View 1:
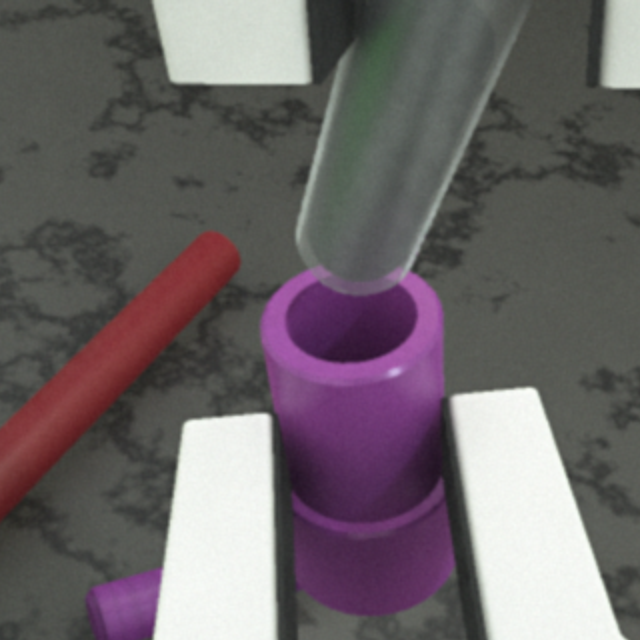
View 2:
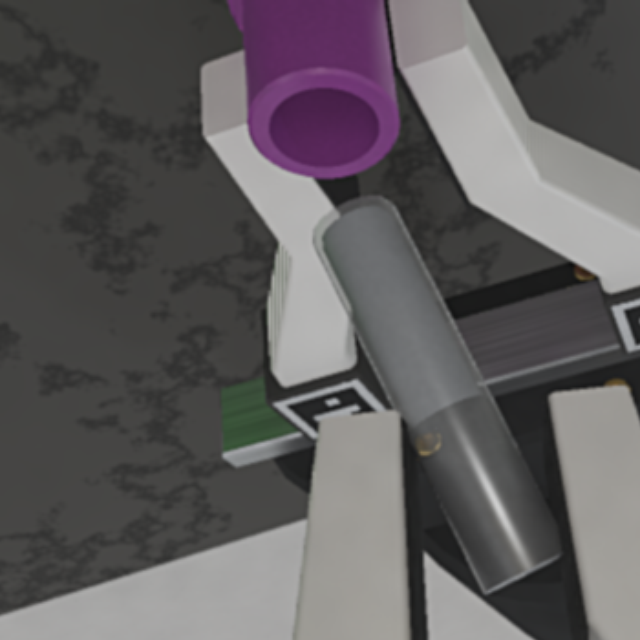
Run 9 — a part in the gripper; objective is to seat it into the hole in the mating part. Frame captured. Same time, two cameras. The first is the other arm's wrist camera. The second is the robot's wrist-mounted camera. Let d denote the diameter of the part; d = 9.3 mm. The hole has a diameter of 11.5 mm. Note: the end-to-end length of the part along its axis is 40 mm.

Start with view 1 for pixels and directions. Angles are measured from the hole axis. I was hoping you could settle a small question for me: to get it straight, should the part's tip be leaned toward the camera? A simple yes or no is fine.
Yes

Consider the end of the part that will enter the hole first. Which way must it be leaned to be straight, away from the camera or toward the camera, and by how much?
Toward the camera, 20°

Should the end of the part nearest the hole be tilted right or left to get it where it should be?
right

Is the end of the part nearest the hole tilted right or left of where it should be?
left

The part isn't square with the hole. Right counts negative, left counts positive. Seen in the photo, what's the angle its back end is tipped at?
-14°

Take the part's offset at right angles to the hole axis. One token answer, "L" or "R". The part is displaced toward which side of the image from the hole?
R

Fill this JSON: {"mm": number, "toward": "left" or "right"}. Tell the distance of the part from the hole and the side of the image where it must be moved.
{"mm": 0.7, "toward": "left"}

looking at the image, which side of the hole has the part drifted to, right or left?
right

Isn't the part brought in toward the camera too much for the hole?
Yes

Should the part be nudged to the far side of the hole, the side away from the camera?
Yes

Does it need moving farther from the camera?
Yes.
